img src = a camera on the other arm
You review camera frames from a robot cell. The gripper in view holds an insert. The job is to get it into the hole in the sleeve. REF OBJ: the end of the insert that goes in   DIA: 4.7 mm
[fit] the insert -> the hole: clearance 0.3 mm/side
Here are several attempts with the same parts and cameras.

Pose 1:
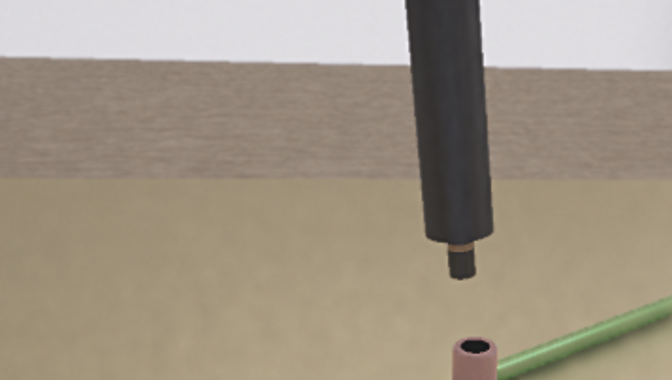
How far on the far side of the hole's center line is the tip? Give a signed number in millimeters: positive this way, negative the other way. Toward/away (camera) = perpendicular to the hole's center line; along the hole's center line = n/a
2

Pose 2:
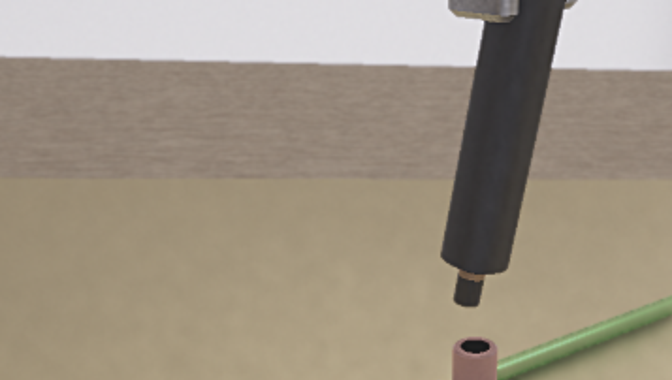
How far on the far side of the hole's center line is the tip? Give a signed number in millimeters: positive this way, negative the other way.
0

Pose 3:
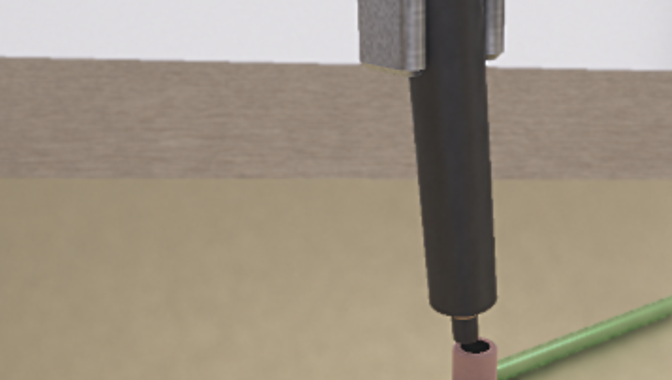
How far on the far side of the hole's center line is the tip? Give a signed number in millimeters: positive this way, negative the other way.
-1

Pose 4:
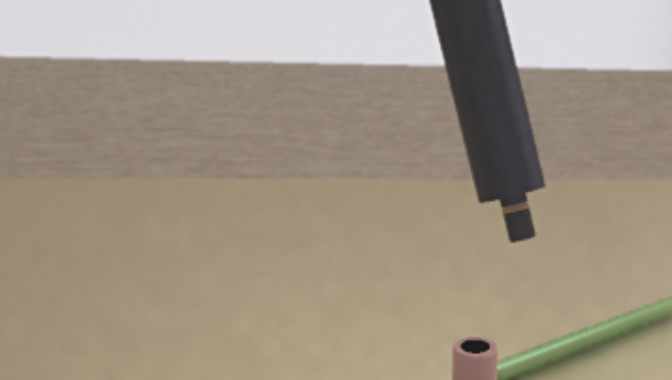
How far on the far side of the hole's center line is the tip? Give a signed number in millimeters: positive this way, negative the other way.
4

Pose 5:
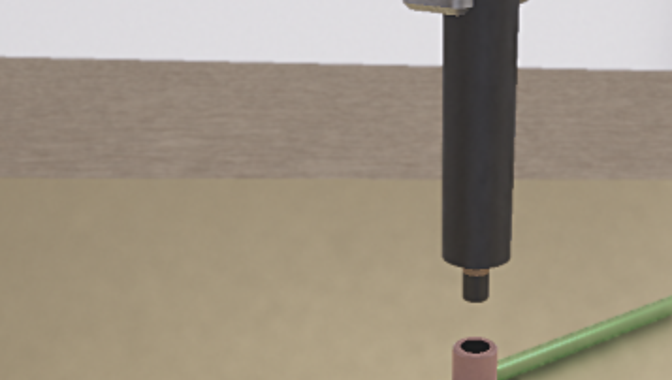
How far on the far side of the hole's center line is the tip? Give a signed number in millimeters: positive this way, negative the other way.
0

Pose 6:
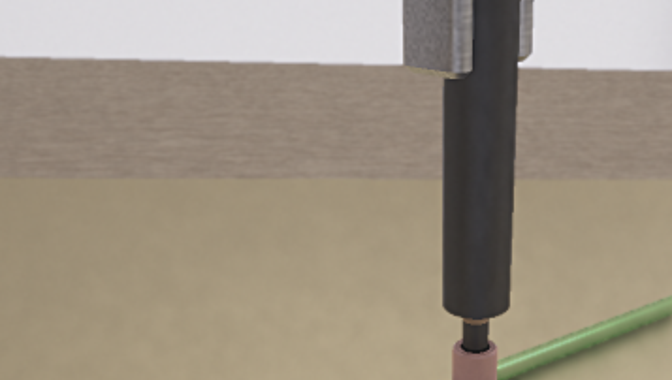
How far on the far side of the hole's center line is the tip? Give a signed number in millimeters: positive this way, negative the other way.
0
